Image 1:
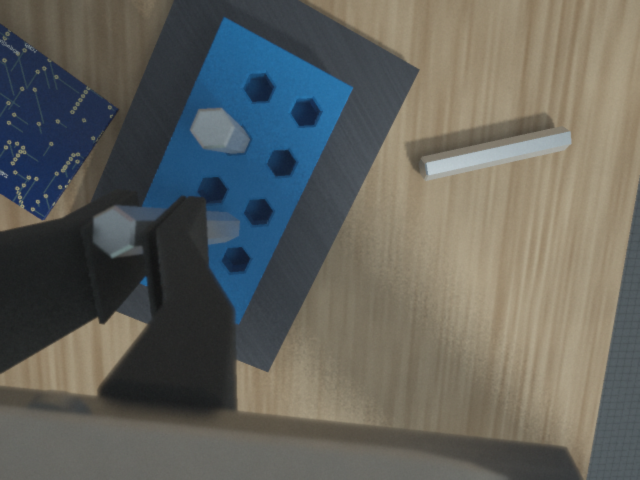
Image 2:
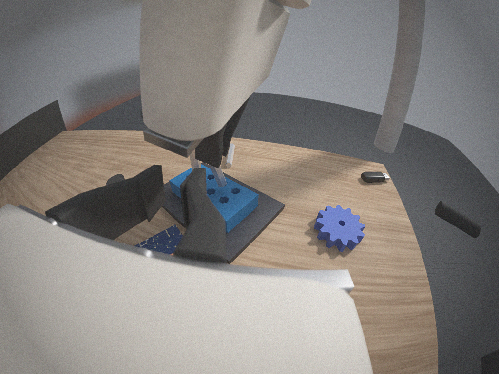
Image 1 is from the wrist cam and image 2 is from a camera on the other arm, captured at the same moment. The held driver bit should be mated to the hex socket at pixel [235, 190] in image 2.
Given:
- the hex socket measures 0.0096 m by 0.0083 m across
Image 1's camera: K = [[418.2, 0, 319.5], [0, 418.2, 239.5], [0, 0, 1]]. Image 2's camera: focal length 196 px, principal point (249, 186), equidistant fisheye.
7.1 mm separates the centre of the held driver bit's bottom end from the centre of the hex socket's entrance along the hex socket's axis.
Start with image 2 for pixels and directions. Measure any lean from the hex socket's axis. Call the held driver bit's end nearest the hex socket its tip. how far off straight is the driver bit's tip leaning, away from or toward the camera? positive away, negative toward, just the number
+10°

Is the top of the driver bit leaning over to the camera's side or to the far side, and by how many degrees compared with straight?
To the camera's side, 10 degrees.

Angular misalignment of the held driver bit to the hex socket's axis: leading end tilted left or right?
right

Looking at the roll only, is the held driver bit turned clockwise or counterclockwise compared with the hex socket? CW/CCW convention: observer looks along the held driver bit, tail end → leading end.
counterclockwise

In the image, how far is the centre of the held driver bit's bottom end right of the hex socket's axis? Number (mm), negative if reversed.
-12.0

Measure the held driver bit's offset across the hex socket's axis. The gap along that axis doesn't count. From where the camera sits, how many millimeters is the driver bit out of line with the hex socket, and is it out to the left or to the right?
12.0 mm, to the left

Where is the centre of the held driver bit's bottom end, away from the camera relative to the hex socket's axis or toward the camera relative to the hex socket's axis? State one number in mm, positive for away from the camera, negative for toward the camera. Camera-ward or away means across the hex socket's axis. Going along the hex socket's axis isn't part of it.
2.7

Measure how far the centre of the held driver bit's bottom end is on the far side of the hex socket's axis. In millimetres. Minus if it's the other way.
2.7

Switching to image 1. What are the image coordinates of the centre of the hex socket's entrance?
(235, 260)

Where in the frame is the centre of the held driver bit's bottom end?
(227, 227)

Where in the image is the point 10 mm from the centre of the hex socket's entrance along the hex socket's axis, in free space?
(232, 267)

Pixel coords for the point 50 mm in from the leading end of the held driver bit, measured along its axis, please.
(135, 230)

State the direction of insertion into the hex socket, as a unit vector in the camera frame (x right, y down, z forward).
[-0.10, -0.18, 0.98]

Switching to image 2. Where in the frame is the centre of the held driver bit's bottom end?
(222, 183)

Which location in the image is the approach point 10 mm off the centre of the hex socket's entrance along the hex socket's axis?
(235, 182)

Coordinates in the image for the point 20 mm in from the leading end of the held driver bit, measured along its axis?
(216, 169)

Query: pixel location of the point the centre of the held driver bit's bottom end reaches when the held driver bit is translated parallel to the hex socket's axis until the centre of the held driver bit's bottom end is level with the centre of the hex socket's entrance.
(222, 189)

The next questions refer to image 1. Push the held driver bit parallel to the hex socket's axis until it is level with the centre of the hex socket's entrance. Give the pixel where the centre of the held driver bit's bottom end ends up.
(230, 223)

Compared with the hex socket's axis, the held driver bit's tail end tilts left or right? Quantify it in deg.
left, 13°

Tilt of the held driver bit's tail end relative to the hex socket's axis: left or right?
left

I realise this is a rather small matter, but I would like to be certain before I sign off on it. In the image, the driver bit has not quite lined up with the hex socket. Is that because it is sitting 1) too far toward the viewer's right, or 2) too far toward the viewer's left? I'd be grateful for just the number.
2

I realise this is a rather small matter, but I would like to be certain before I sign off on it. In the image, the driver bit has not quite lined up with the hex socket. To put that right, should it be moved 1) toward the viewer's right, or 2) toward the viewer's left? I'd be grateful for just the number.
1
